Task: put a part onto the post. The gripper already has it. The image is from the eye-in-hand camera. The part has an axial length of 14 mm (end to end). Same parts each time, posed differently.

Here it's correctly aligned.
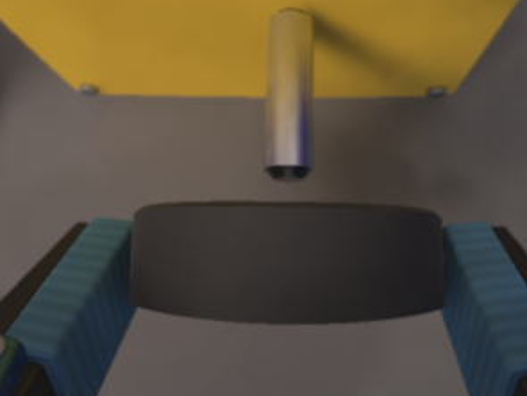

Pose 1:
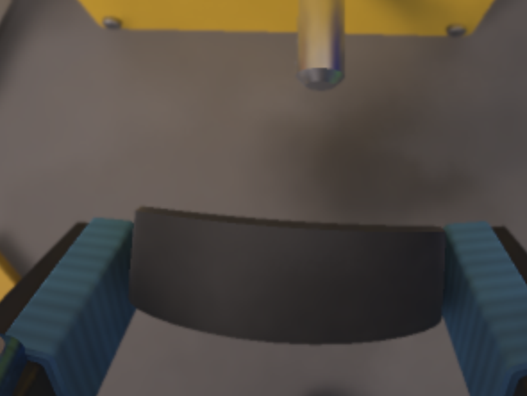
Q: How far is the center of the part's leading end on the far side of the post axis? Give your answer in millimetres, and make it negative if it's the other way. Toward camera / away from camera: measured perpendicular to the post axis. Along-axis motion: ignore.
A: 2.6
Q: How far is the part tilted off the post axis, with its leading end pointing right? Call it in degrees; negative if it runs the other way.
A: 2
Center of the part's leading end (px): (290, 221)
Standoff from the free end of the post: 21.5 mm

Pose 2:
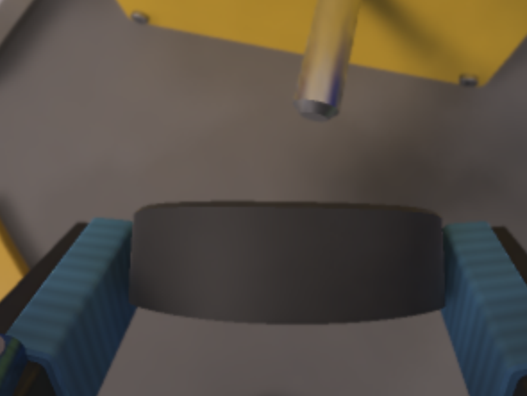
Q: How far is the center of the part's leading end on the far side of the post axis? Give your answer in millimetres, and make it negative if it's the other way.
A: -1.5
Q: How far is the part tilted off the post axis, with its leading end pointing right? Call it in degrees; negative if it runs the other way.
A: -12
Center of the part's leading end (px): (287, 220)
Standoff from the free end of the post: 18.0 mm

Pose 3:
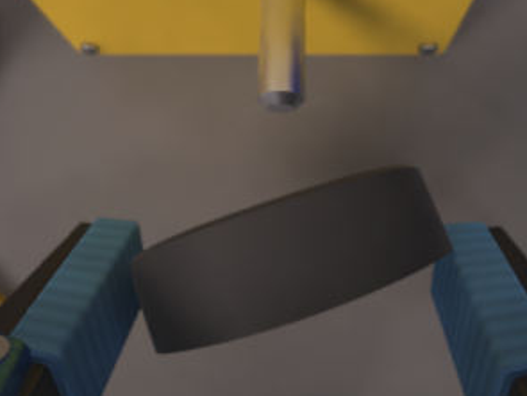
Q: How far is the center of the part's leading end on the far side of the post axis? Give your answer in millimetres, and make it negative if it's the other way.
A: 1.4
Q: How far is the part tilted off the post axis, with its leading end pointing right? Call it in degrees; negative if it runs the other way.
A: -20
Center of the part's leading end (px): (276, 223)
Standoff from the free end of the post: 18.6 mm

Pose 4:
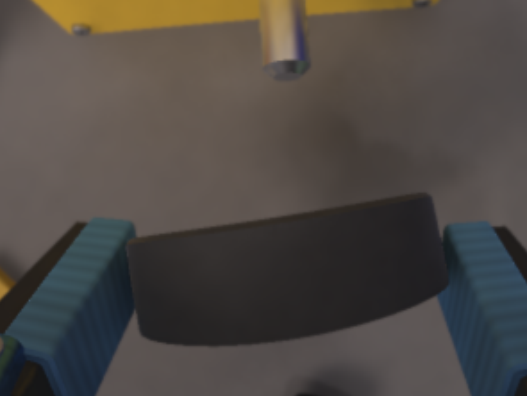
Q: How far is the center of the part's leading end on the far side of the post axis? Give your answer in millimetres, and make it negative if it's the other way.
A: 0.8
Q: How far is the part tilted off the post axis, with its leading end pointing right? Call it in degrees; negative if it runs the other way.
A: -5
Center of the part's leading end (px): (279, 221)
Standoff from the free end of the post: 23.2 mm

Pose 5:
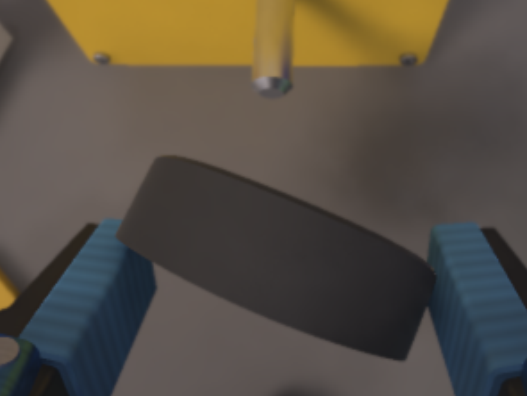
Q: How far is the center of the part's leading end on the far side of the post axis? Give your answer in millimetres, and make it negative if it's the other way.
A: -8.0
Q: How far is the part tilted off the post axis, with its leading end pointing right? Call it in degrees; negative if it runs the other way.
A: 22
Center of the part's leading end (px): (293, 223)
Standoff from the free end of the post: 26.3 mm

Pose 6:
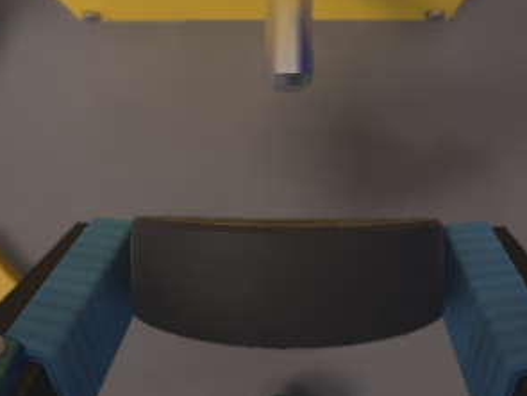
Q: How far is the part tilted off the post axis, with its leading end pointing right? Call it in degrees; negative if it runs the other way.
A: 0
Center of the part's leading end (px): (287, 221)
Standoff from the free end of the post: 21.2 mm

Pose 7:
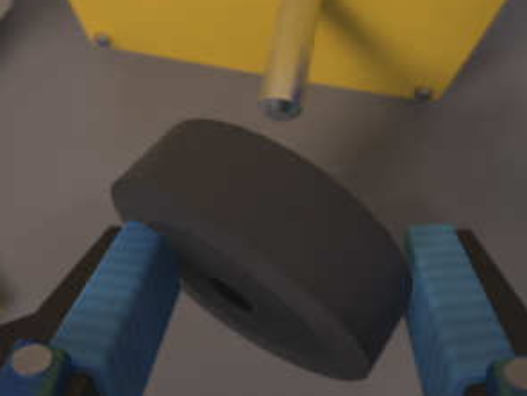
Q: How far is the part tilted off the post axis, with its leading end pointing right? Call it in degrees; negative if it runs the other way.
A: 26
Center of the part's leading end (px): (280, 228)
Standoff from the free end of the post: 19.5 mm
